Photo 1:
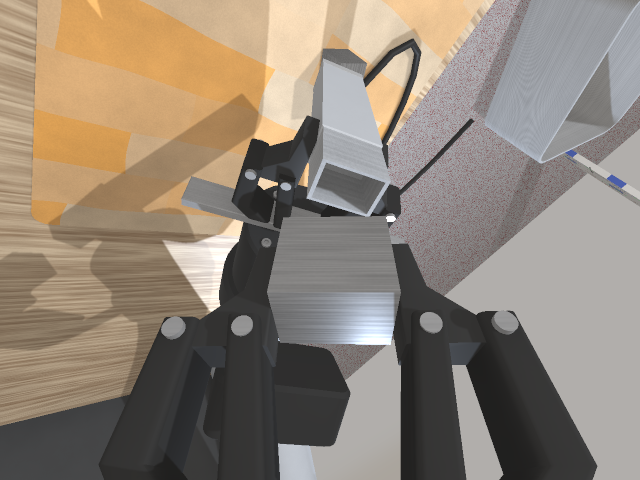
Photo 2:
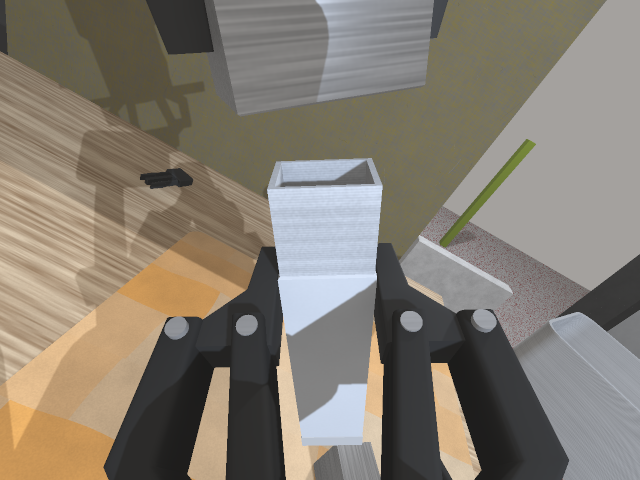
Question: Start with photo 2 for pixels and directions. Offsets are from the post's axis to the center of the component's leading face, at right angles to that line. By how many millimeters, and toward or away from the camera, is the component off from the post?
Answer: 8.5 mm toward the camera.
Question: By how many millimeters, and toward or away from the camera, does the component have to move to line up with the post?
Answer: 8.5 mm away from the camera.
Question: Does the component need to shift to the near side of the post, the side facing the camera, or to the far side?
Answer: far
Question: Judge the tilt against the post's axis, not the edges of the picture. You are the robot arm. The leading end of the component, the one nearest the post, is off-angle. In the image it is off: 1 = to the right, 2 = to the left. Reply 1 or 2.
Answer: 1
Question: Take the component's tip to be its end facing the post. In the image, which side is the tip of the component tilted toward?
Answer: Right
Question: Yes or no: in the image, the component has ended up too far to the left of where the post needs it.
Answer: Yes
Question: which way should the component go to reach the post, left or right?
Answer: right
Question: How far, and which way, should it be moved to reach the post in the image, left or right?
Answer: 1.7 mm right
